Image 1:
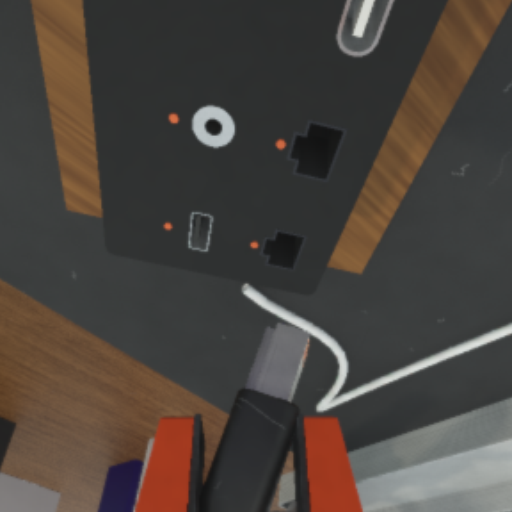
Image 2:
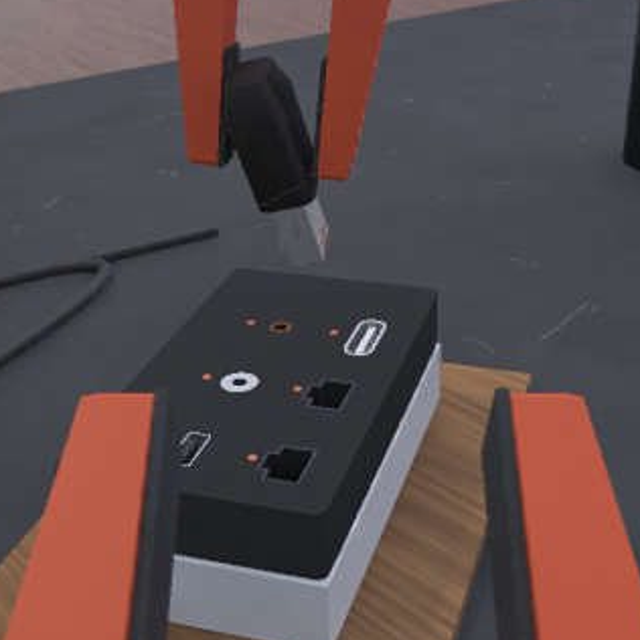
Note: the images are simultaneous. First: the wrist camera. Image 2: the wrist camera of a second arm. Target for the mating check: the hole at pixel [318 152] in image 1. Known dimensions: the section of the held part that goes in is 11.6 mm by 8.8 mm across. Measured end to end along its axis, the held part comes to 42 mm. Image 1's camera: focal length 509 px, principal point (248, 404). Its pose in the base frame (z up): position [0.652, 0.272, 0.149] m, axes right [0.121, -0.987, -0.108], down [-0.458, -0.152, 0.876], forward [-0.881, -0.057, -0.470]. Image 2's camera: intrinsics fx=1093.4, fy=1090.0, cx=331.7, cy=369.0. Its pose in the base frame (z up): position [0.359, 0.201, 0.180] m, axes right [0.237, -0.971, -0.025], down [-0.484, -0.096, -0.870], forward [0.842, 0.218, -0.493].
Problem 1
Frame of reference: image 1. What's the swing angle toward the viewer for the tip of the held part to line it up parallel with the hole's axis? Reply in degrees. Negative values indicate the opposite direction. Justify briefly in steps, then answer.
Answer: If it were straight, the held part would be seen about 54° from end-on
It's seen about 67° from end-on
Its tail end leans 67 - 54 = 13° away from the viewer, so its tip points toward the viewer
So: -13
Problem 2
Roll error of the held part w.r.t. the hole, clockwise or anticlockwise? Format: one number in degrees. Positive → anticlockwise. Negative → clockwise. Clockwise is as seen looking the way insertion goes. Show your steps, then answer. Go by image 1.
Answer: Across its tip, its midline runs from (272, 332) to (314, 344)
Matched to the hole, that would run from (273, 330) to (313, 345)
So it's rolled about 11° anticlockwise
So: 11
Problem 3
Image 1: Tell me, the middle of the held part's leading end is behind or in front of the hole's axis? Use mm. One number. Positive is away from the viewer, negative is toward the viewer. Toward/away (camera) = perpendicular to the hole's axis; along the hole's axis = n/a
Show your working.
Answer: Image 1: tip at (293, 338), hole at (318, 152)
Image 2: tip at (311, 248), hole at (331, 394)
Let g be the gap along the axis, d the offset away from image 1's camera, and s the offset to the right in image 1
s ≈ -2.4 mm
In image 1 it looks 33.8 mm out along the axis: 0.58 g + 0.82 d + 0.01 s = 33.8
In image 2 it looks 31.6 mm out along the axis: 0.86 g - 0.51 d - 0.05 s = 31.6
Solving: g = 43.0 mm, d = 10.8 mm
So: 10.8
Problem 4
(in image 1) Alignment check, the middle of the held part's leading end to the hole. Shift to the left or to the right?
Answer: right
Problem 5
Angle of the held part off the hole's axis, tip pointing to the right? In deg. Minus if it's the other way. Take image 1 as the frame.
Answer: 14
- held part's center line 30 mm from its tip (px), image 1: (245, 478)
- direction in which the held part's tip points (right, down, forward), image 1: [0.33, -0.91, 0.25]
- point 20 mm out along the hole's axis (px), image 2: (329, 321)
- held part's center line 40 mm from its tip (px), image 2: (251, 82)
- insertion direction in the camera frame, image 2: [0.03, 0.87, 0.49]
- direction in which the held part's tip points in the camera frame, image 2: [0.27, 0.73, 0.63]
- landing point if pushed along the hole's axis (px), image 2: (317, 418)
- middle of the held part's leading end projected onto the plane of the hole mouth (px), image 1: (305, 193)
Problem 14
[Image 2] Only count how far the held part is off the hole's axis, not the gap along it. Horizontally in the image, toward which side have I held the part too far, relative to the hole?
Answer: The left.
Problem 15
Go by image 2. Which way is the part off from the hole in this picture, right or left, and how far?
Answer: Left, 3.4 mm
